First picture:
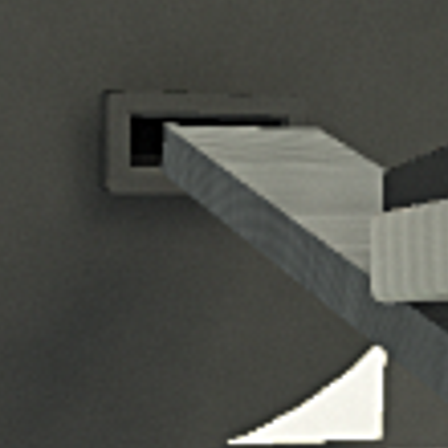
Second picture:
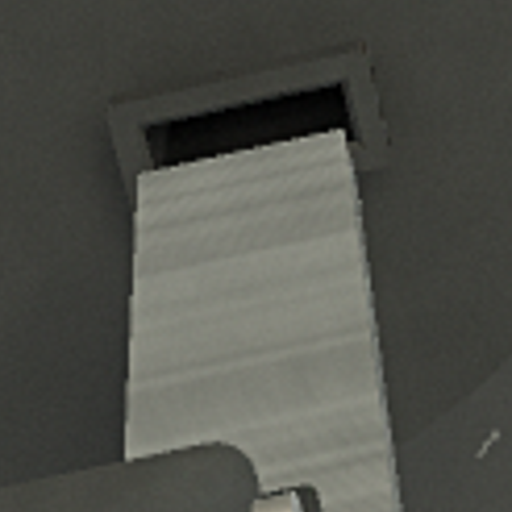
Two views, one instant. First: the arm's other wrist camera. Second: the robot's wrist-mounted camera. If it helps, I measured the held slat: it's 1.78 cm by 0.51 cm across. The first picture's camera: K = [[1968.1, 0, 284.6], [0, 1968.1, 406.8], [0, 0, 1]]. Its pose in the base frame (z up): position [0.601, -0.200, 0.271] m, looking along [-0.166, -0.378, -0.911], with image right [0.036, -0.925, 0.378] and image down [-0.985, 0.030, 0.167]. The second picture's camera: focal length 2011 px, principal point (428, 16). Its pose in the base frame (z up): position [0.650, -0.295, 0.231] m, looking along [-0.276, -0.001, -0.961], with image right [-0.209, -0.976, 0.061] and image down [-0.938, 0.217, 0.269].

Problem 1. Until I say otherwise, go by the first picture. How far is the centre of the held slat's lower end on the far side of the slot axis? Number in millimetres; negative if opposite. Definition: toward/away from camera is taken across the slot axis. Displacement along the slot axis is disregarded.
0

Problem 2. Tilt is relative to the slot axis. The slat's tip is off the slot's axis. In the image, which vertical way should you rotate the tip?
Down

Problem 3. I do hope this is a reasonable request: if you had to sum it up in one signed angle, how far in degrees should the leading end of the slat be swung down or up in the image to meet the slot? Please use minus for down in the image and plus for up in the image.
-11°

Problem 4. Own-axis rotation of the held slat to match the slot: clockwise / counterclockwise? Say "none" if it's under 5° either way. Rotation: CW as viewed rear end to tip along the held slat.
none

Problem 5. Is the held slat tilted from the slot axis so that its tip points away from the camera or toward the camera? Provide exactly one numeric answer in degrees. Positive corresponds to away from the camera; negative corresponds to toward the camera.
-1

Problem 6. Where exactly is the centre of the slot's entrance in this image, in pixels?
(208, 144)

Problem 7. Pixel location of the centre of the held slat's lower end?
(239, 149)

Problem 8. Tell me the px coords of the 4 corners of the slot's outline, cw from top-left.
(132, 116), (283, 121), (282, 170), (131, 167)

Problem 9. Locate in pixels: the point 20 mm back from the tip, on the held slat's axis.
(308, 197)

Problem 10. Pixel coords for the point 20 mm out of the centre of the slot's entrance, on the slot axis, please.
(273, 152)

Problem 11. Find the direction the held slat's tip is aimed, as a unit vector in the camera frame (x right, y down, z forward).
[-0.37, -0.36, 0.86]

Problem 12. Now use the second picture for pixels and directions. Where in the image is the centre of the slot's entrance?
(249, 136)

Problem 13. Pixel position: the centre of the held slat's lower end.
(247, 175)

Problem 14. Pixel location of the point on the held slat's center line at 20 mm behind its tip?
(253, 310)

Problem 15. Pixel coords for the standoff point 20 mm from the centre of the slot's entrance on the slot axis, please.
(243, 217)

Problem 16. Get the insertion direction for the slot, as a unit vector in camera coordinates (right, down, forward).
[-0.06, -0.27, 0.96]

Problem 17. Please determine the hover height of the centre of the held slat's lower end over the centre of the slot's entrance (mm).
10 mm

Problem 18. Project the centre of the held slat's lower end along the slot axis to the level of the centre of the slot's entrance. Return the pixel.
(250, 137)

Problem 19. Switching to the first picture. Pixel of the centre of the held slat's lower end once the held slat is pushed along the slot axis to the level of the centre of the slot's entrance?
(209, 145)
